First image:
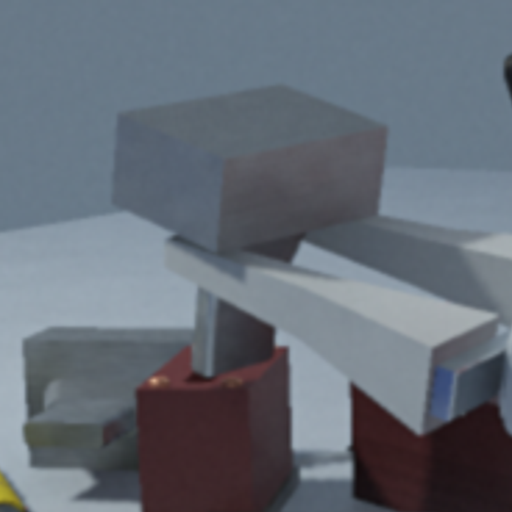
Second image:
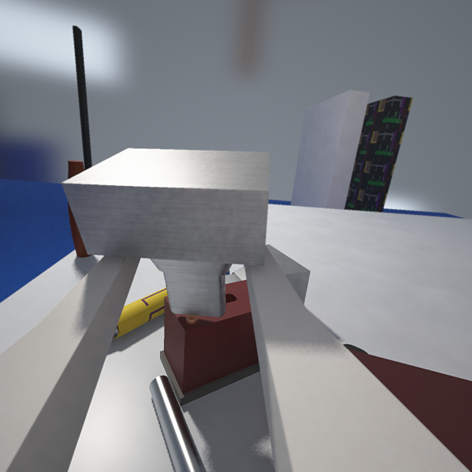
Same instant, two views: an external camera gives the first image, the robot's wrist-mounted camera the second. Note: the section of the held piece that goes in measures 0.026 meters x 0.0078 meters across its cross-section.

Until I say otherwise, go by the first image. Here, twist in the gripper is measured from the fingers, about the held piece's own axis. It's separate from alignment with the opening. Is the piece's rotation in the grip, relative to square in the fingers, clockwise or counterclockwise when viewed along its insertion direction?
Clockwise
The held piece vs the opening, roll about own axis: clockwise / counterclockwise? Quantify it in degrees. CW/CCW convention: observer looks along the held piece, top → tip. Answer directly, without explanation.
37 degrees clockwise
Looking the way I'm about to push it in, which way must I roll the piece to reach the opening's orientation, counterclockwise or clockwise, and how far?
Counterclockwise, 37°.
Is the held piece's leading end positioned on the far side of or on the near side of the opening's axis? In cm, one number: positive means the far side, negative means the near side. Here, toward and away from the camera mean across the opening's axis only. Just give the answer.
-1.58
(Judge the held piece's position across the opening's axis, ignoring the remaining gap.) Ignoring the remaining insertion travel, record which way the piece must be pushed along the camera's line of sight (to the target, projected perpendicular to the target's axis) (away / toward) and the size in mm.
Away, 15.8 mm
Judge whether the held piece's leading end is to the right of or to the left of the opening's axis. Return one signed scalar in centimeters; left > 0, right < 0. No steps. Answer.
-0.76
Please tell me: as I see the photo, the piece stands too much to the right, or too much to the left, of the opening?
Too much to the right
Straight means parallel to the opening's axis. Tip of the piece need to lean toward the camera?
Yes
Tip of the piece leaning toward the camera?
No
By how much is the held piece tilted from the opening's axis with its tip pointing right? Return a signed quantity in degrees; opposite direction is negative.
-7
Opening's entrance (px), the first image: (205, 374)
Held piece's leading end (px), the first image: (232, 363)
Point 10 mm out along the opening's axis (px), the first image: (203, 338)
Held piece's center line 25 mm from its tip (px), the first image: (240, 277)
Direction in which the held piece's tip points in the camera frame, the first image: [-0.10, 0.89, 0.44]
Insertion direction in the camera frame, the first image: [0.03, 0.97, 0.23]
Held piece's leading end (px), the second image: (198, 309)
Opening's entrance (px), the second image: (214, 301)
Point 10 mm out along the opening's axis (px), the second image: (215, 284)
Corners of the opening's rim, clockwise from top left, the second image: (188, 302), (231, 292), (238, 299), (194, 311)
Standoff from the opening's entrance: 0.53 cm
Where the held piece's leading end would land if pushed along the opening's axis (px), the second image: (198, 318)
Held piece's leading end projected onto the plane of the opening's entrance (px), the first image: (233, 383)
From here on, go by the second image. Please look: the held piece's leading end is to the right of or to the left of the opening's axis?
Left
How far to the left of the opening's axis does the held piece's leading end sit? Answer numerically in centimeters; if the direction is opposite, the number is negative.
0.77
